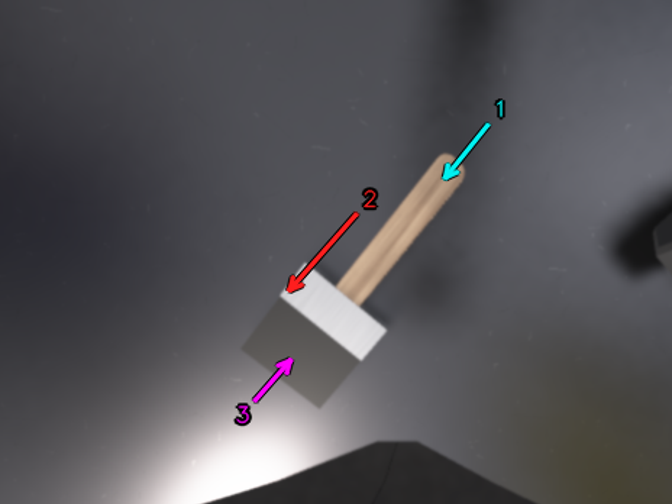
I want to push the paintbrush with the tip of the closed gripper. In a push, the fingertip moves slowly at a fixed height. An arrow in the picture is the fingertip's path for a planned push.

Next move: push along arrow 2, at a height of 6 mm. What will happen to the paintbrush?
It slides, and turns counterclockwise by about 25° (seen from above).
